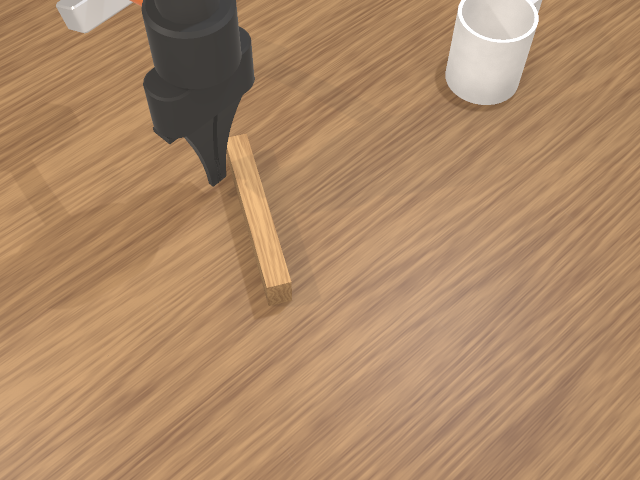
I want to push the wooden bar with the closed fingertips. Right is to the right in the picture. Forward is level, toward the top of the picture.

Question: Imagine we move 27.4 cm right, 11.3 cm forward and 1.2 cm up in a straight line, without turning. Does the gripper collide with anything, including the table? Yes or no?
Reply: Yes
